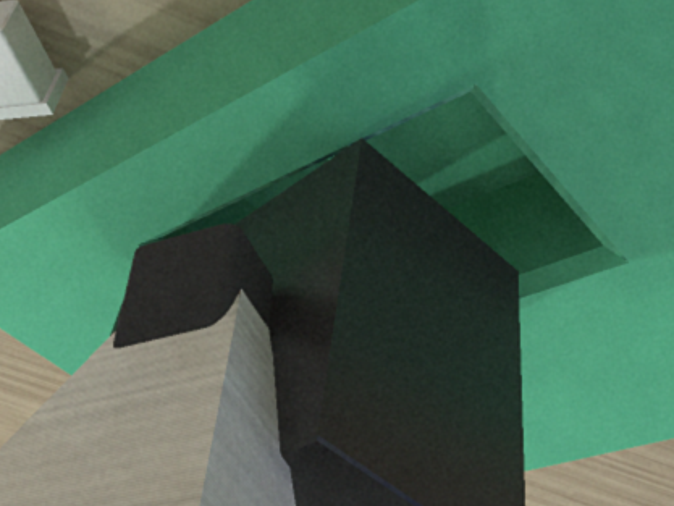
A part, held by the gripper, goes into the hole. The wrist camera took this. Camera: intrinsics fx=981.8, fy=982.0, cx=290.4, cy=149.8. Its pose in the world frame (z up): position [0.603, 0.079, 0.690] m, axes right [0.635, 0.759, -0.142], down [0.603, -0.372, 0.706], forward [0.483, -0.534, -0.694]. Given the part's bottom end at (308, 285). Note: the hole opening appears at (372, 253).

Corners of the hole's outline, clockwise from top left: (158, 248), (470, 104), (605, 258), (301, 361)
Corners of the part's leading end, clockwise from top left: (123, 299), (362, 135), (518, 269), (268, 397)
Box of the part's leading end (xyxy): [123, 135, 518, 397]
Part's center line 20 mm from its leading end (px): (284, 421)
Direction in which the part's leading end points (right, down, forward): [0.15, -0.65, 0.74]
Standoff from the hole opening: 3.0 mm
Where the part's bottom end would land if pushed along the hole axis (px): (311, 266)
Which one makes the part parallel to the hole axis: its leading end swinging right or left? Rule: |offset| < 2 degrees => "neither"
neither
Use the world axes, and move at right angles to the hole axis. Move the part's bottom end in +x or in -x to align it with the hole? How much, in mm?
+x, 1.8 mm
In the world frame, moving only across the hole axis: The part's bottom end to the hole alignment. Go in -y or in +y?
+y
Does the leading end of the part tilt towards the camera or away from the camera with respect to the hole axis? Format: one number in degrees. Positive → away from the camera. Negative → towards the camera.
4
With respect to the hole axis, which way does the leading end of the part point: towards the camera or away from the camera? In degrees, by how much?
Away, 4 degrees
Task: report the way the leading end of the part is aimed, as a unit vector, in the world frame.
[0.06, -0.04, -1.00]
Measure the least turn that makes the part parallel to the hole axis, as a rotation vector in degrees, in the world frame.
[2, 4, 0]
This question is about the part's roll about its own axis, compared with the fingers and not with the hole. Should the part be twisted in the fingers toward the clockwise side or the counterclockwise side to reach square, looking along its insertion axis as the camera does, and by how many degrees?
the clockwise side, 24 degrees
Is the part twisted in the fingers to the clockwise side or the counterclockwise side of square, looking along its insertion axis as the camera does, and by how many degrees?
the counterclockwise side, 24 degrees
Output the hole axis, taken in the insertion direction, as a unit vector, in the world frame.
[0.00, 0.00, -1.00]
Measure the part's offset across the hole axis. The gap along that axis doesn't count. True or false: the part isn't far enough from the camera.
False
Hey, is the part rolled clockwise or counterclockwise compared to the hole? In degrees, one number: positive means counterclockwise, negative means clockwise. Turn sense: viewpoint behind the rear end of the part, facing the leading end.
8
